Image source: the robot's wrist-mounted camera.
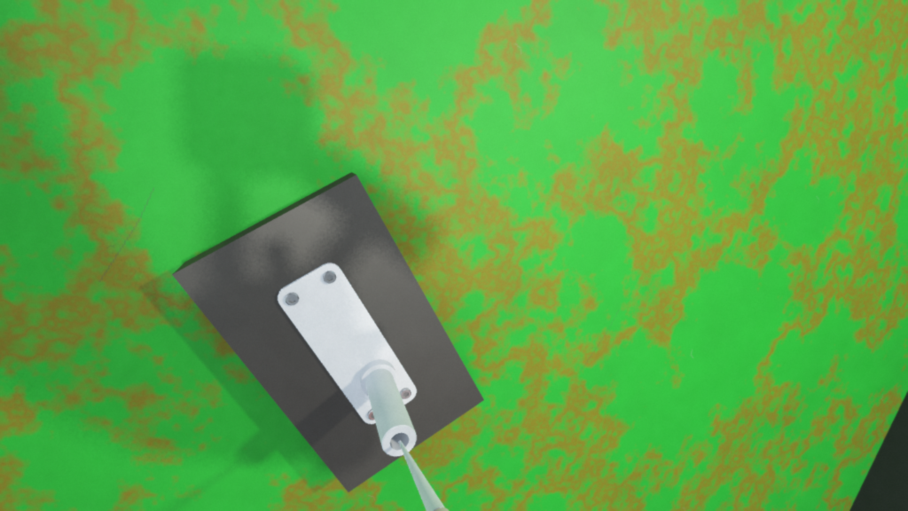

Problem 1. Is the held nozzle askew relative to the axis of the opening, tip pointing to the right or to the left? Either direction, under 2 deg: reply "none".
Left
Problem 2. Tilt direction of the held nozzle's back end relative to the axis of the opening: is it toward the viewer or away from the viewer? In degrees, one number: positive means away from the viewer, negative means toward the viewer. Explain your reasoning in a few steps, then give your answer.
If it were straight, the held nozzle would be seen about 38° from end-on
It's seen about 30° from end-on
Its back end leans 38 - 30 = 8° toward the viewer, so its tip points away from the viewer
Answer: -8
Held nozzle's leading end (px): (399, 441)
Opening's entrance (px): (399, 441)
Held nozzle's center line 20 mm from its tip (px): (415, 470)
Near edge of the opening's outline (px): (396, 433)
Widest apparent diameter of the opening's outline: 20 px
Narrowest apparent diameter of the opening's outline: 16 px
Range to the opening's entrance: 17.4 cm
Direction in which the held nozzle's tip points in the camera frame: [-0.36, -0.07, 0.93]
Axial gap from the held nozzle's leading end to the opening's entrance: 0.2 mm
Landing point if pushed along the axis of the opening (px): (399, 441)
